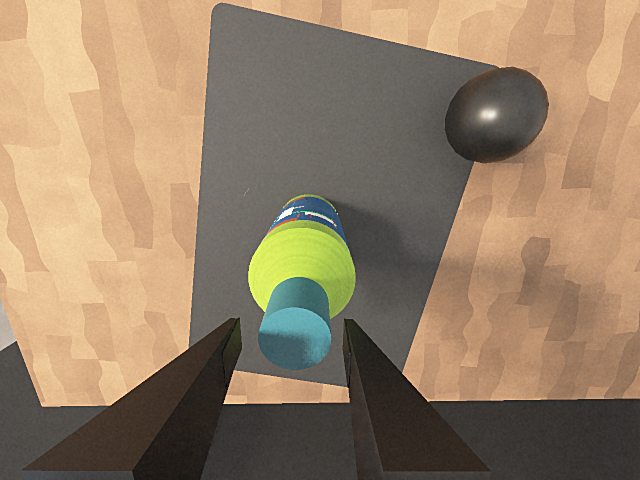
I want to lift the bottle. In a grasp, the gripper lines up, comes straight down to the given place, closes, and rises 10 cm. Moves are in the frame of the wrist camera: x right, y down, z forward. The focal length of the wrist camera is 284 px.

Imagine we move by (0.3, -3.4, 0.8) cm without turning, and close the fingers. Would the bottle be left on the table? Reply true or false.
true

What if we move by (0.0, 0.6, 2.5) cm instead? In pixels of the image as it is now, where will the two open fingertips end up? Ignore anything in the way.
(254, 328) and (339, 328)

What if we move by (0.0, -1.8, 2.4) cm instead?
(254, 281) and (339, 282)

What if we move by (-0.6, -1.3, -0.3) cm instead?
(224, 303) and (328, 304)

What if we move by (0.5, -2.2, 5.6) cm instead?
(274, 267) and (343, 268)

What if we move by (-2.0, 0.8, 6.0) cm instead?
(235, 314) and (303, 314)

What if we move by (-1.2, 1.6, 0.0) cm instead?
(213, 370) and (315, 371)

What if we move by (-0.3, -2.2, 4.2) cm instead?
(256, 270) and (331, 271)

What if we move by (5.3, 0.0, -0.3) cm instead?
(368, 335) and (472, 336)
